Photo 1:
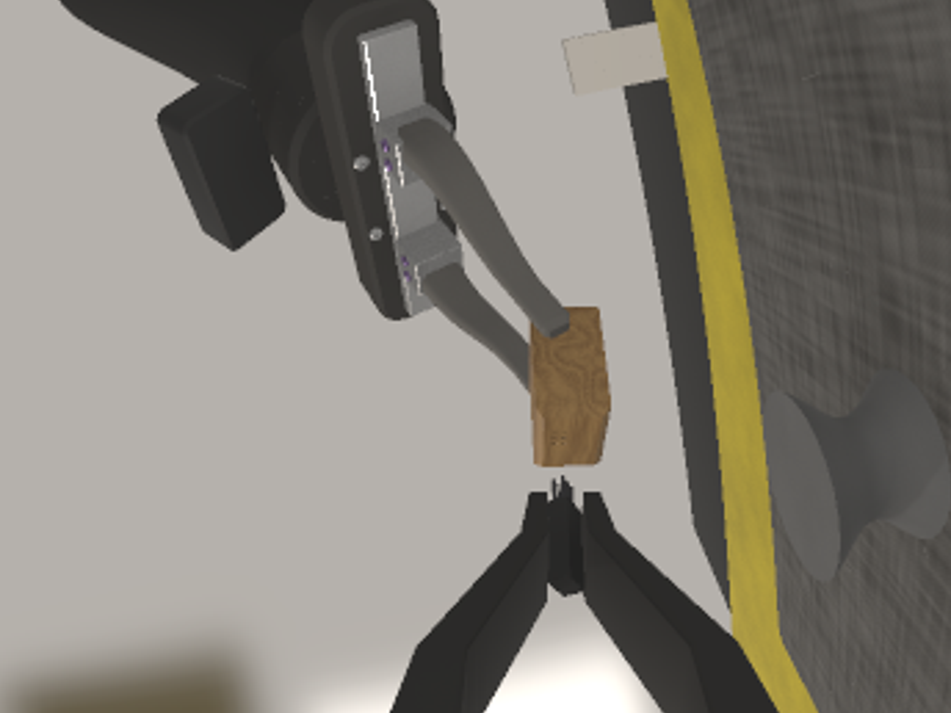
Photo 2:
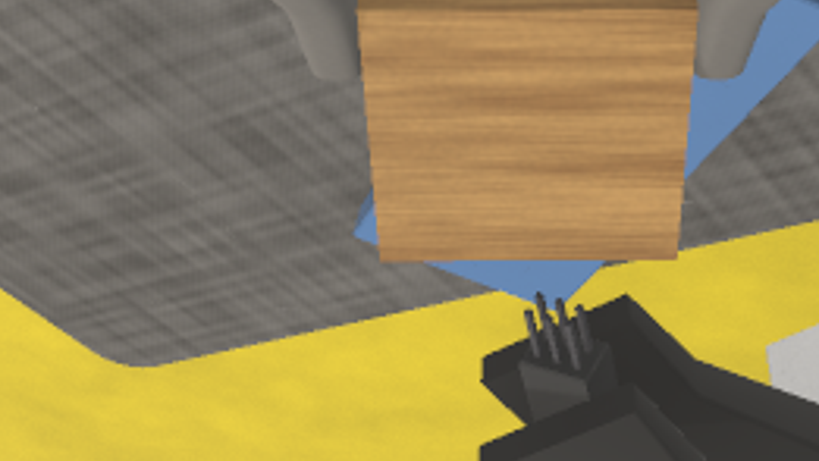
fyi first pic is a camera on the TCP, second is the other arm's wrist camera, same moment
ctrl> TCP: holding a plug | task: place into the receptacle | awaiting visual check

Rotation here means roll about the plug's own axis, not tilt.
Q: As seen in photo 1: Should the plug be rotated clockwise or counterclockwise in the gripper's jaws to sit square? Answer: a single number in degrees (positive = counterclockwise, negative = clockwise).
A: -28
